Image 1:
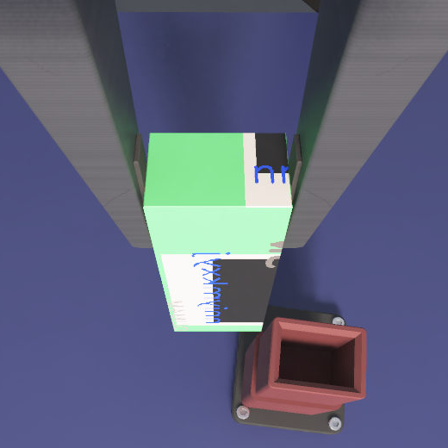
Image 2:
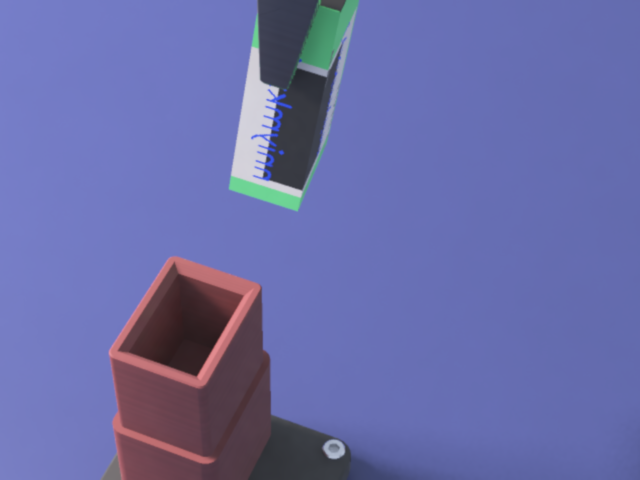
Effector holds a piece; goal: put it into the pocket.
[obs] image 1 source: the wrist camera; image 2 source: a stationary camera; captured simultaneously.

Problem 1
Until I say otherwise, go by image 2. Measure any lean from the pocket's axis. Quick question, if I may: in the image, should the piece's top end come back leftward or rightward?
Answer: It should come back 8° leftward.
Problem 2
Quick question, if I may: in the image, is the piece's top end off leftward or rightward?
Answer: It is off 8° rightward.
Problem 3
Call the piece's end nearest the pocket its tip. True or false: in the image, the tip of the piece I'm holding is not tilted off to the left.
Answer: False
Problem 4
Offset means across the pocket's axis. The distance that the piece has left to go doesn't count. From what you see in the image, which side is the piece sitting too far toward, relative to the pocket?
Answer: The right
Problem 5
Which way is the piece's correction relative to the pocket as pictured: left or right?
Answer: Left
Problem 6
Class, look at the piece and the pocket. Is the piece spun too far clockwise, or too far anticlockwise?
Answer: anticlockwise
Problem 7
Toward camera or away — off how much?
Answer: 33 mm away from the camera.
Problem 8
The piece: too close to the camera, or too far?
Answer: Too far
